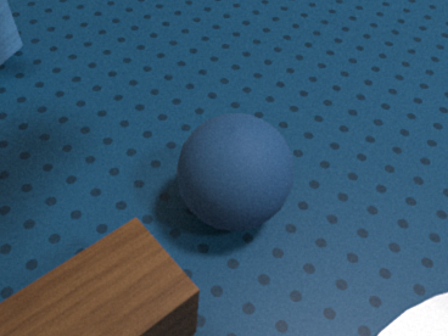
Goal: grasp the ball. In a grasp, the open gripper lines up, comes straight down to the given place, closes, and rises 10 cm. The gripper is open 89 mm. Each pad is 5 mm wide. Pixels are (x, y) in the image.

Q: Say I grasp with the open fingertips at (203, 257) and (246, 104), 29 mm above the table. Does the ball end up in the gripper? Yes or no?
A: Yes
